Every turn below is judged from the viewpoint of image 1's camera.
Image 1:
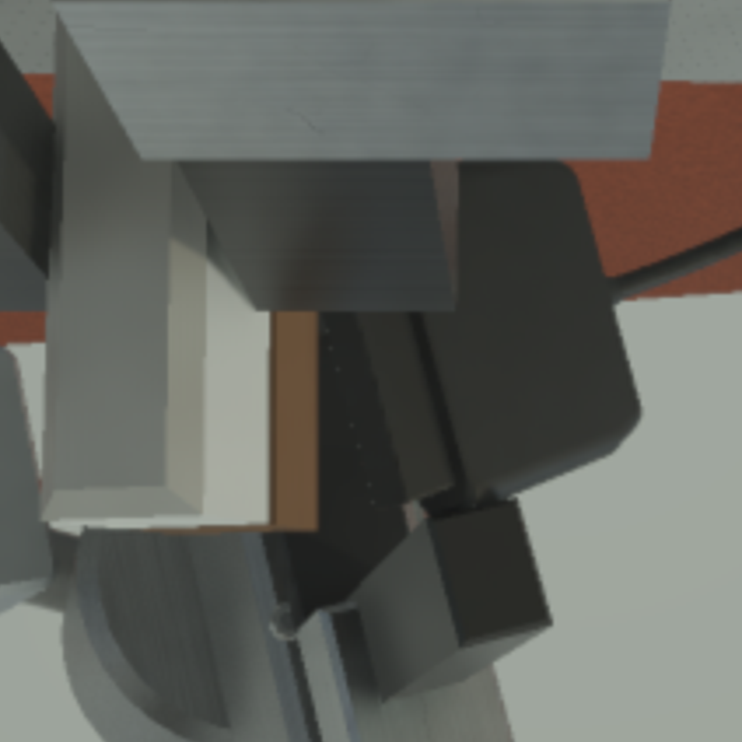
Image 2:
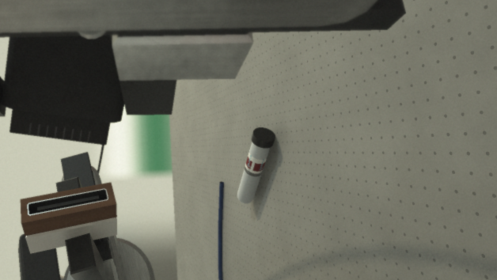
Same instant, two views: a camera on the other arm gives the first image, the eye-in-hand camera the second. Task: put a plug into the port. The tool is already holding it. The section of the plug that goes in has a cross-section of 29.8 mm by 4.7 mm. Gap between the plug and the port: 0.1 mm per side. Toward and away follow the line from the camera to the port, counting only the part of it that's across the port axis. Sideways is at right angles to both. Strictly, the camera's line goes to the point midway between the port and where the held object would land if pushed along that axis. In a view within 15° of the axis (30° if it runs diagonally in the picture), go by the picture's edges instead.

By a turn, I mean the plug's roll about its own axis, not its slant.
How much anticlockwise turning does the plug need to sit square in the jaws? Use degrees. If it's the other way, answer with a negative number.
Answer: 10
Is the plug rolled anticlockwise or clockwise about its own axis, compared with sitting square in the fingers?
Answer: Clockwise
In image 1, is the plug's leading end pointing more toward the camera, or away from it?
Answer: Toward
